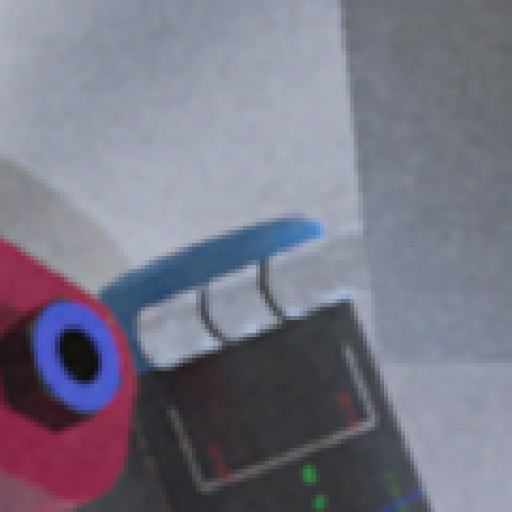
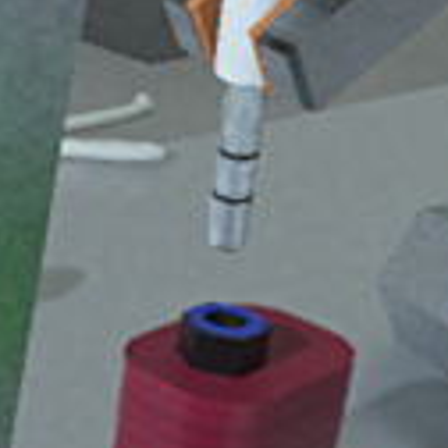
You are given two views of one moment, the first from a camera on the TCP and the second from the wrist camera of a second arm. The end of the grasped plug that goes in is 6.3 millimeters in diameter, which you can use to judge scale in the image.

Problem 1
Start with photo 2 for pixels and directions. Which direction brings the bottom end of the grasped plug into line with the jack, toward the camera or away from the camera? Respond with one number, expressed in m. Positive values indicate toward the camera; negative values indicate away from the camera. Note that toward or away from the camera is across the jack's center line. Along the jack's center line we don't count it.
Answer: 0.001
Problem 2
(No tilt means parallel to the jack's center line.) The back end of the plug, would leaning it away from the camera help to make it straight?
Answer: Yes
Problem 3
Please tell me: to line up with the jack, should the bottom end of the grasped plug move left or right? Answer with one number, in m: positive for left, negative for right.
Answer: -0.002
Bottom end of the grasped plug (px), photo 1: [149, 340]
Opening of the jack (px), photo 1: [79, 355]
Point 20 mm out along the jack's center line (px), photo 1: [203, 299]
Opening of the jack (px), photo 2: [226, 319]
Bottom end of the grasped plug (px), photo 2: [225, 244]
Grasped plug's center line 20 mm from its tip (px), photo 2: [241, 131]
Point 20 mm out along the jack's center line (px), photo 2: [244, 203]
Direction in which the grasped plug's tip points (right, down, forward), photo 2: [-0.03, 0.85, 0.52]
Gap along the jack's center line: 0.012 m
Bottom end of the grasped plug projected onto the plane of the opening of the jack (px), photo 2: [214, 313]
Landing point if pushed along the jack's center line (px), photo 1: [75, 373]
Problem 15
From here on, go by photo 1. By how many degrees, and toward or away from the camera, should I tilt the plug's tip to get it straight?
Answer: 8 degrees, away from the camera.
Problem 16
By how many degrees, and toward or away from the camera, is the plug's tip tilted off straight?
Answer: 8 degrees, toward the camera.
